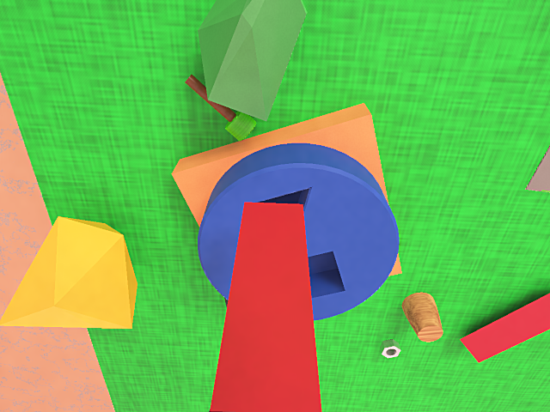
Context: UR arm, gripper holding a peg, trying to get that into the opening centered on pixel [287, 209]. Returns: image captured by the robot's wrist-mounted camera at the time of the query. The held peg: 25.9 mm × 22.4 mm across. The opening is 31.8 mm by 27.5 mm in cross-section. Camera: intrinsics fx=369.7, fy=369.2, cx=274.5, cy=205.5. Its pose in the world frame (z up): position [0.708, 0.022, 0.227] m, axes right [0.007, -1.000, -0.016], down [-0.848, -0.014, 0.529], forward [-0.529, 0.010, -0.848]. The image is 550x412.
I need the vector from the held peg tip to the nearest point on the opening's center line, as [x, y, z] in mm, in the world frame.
[-23.8, -7.7, 0.0]
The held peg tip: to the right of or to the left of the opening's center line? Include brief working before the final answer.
Leading end at (273, 217), opening at (287, 209)
Gap along the axis ≈ 44.4 mm
Pushed straight in, it lands at (274, 172)
Its miss has a component of 12.9 px to the left
Scale that way ≈ 1.75 px/mm
Offset = 12.9 / 1.75 = 7.4 mm
So: left
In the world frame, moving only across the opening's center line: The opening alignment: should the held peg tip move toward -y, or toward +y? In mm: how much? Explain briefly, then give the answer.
Move to the right ≈ 7.4 mm, along [0.01, -1.00, 0.00]
Move away from the viewer ≈ 23.9 mm, along [-1.00, -0.01, 0.00]
y: 7.4 × -1.0 + 23.9 × -0.01 = -7.6 mm
So: -y, 7.6 mm
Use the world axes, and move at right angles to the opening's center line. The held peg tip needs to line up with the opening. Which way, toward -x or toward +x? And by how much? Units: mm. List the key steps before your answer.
Move to the right ≈ 7.4 mm, along [0.01, -1.00, 0.00]
Move away from the viewer ≈ 23.9 mm, along [-1.00, -0.01, 0.00]
x: 7.4 × 0.01 + 23.9 × -1.0 = -23.8 mm
So: -x, 23.8 mm
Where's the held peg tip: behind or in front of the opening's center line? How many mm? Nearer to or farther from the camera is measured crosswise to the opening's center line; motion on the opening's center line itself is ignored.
in front, 23.9 mm
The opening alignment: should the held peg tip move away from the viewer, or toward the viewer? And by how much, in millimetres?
away, 23.9 mm
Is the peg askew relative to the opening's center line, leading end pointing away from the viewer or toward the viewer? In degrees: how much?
0 degrees
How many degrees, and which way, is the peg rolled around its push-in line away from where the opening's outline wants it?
20° clockwise.
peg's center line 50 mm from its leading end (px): (270, 299)
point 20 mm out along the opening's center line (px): (288, 228)
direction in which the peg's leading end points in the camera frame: [0.02, -0.53, 0.85]
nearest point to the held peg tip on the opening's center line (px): (288, 258)
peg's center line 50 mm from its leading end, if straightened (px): (270, 299)
